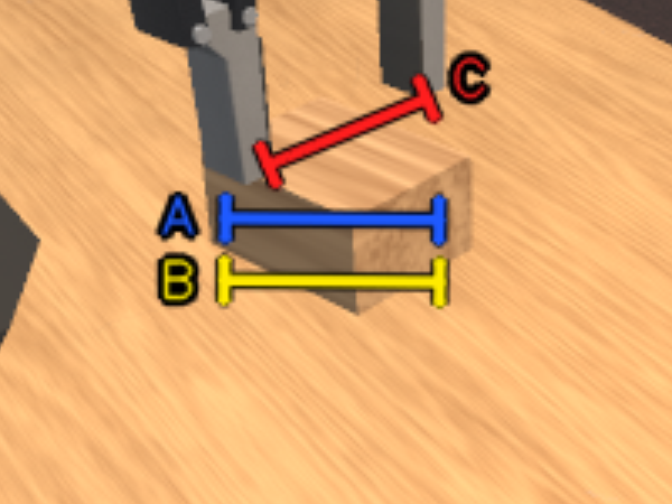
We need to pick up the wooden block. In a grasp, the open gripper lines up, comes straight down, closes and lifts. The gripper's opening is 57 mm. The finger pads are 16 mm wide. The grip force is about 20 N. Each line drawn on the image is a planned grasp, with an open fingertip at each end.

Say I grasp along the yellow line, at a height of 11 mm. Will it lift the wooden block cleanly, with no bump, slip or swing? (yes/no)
no
